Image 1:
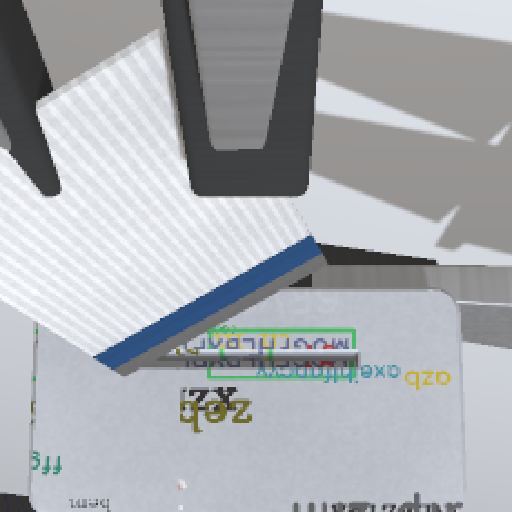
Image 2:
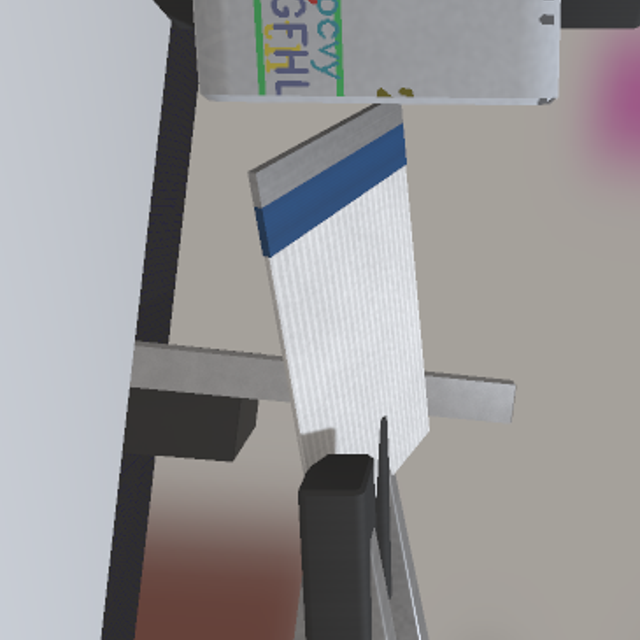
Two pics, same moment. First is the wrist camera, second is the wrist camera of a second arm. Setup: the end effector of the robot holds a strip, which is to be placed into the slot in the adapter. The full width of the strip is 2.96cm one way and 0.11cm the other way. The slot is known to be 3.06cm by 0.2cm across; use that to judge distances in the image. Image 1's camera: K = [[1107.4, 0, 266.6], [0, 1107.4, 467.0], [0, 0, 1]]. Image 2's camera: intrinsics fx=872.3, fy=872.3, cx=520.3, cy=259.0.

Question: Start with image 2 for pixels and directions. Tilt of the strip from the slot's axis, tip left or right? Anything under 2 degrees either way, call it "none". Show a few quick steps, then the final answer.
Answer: Tip at (332, 128)
50 mm back along its center line: (375, 456)
If it were straight, that would be at (347, 508)
The difference has a component of 29.7 px right
At about 7.34 px/mm, that's 29.7 / 7.34 = 4.0 mm
Its rear end leans asin(4.0 / 50) = 5° that way, so its tip points left
So: left
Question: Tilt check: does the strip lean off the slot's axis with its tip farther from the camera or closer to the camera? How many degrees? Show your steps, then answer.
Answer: Tip at (332, 128)
50 mm back along its center line: (375, 456)
If it were straight, that would be at (347, 508)
The difference has a component of 39.5 px farther from the camera
At about 3.46 px/mm, that's 39.5 / 3.46 = 11.4 mm
Its rear end leans asin(11.4 / 50) = 13° that way, so its tip points closer to the camera
So: 13 degrees closer
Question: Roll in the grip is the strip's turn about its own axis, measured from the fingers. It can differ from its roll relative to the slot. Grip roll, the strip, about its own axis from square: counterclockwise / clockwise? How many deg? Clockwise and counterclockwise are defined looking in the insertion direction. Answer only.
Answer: 26 degrees counterclockwise
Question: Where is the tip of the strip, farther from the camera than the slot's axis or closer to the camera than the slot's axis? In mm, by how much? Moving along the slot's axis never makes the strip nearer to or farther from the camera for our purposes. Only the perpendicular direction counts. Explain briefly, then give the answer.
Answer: Image 2: tip at (332, 128), slot at (361, 86)
Image 1: tip at (222, 318), slot at (241, 358)
Let g be the gap along the axis, d the offset away from image 2's camera, and s the offset to the right in image 2
s ≈ -3.4 mm
In image 2 it looks 4.9 mm out along the axis: 1.0 g - 0.05 d = 4.9
In image 1 it looks -1.8 mm across the axis (right is positive): -0.97 d - 0.25 s = -1.8
Solving: g = 5.0 mm, d = 2.7 mm
So: 2.7 mm farther
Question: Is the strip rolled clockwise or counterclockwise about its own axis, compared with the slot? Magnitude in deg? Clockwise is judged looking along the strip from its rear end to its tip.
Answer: 25 degrees counterclockwise
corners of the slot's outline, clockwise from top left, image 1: (123, 351), (358, 351), (358, 366), (123, 366)
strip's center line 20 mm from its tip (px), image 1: (171, 266)
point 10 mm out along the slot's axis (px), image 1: (238, 334)
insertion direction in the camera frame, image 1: [0.00, 0.20, 0.98]
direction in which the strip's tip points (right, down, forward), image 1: [0.24, 0.15, 0.96]
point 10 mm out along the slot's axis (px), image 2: (363, 173)
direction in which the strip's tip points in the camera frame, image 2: [-0.02, -0.88, -0.47]
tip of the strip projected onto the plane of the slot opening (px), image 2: (331, 85)
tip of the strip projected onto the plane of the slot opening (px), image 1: (224, 330)
